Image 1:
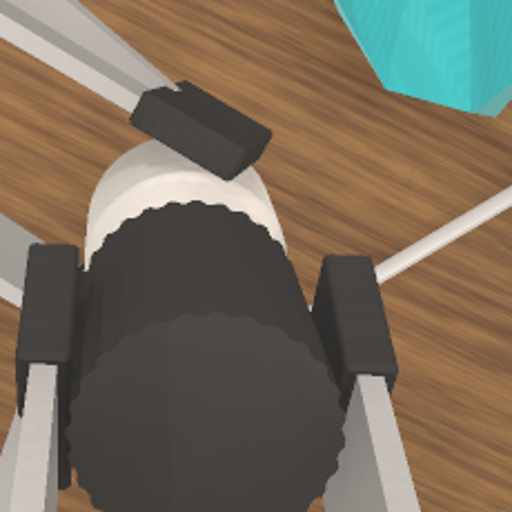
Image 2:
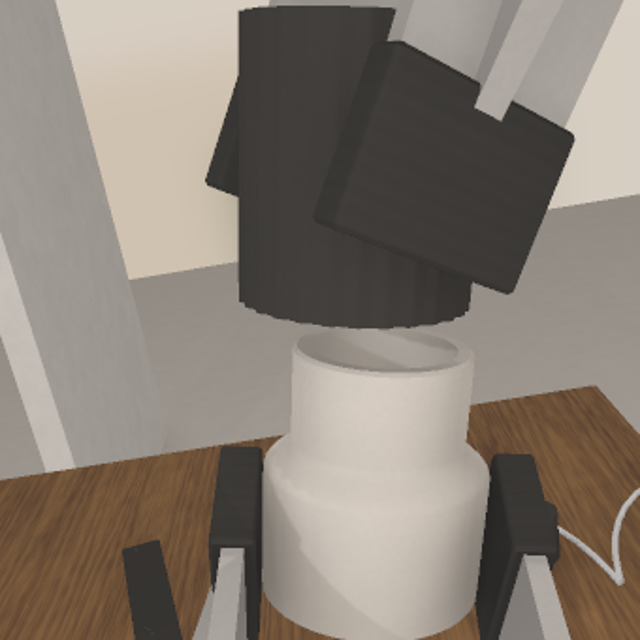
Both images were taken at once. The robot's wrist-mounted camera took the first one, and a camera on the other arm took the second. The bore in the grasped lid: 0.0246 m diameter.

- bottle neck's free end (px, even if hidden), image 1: (192, 317)
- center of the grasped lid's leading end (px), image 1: (188, 303)
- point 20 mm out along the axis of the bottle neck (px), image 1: (202, 392)
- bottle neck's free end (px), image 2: (383, 346)
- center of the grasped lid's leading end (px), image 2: (353, 299)
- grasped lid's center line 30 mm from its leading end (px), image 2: (367, 30)
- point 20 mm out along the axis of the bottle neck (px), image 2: (394, 187)
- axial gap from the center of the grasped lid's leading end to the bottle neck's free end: 7 mm
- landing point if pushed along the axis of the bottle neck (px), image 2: (351, 352)
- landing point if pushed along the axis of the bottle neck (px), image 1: (186, 281)
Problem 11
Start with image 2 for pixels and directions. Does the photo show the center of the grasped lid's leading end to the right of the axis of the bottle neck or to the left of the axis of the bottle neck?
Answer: left
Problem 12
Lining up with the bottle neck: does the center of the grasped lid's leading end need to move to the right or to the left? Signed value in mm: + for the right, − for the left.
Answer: 4
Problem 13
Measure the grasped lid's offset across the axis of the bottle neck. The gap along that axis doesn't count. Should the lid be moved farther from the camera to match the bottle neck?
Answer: Yes
